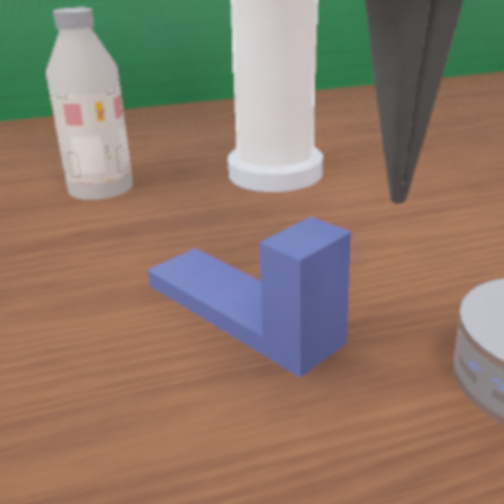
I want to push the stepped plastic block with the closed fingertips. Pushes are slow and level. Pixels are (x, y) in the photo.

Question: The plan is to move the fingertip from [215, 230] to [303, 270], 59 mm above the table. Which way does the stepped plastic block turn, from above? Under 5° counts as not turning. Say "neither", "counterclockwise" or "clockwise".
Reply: counterclockwise
